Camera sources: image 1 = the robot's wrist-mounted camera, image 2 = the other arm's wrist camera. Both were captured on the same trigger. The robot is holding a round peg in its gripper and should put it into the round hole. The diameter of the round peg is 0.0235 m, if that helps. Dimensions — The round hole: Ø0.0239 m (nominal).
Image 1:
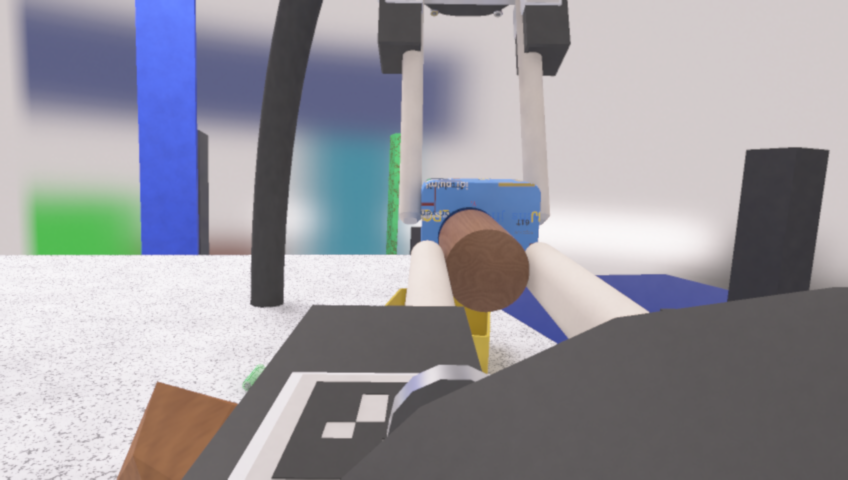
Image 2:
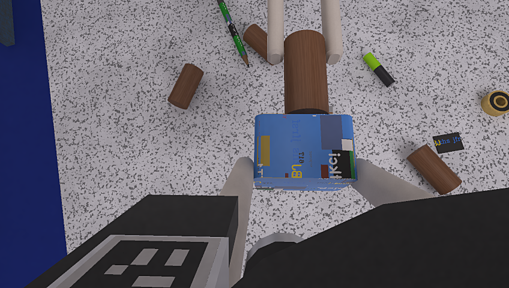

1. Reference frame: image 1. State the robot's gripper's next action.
It's lined up and straight, so push it straight in.

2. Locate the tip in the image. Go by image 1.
(470, 241)

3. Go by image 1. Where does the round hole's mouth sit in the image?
(468, 237)

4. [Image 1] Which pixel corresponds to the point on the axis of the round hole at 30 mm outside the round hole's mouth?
(477, 253)

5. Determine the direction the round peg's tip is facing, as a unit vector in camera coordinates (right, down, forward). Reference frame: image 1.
[0.00, -0.18, 0.98]

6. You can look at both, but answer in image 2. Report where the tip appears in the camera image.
(306, 117)

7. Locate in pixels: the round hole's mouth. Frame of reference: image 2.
(307, 129)

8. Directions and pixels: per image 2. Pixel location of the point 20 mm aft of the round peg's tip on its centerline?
(305, 83)

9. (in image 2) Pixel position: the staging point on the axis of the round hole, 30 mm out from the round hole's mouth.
(305, 78)

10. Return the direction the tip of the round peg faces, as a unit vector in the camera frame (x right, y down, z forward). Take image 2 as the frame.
[-0.02, 0.96, -0.29]

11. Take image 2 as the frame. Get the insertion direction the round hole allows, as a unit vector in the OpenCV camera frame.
[-0.02, 0.96, -0.29]

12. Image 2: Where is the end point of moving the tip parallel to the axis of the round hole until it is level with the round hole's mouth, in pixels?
(307, 129)

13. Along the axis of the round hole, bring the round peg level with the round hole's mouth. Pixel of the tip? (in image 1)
(468, 238)
